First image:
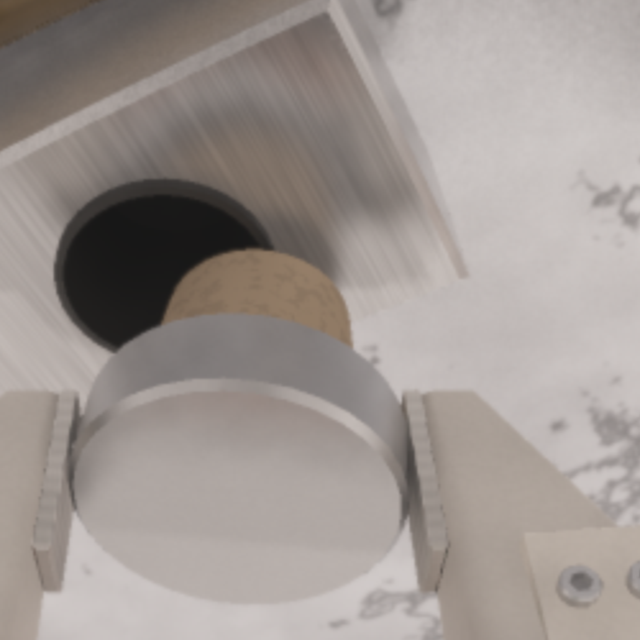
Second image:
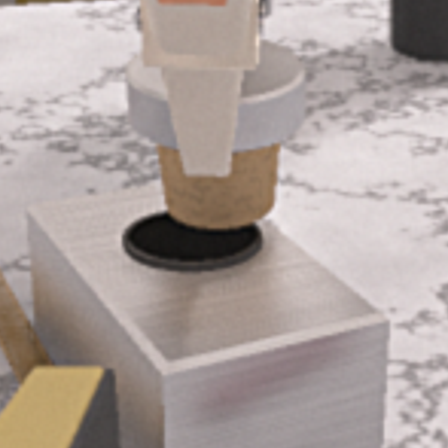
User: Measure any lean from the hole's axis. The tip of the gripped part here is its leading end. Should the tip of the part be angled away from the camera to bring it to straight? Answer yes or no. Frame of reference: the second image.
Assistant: no
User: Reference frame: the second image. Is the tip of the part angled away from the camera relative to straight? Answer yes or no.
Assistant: yes
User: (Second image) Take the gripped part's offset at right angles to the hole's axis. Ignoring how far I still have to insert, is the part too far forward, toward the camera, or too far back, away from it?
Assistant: It's too far back.
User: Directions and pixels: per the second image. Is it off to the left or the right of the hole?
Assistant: right
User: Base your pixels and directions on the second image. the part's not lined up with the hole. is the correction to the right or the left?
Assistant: to the left
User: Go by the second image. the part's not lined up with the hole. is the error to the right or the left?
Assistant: to the right
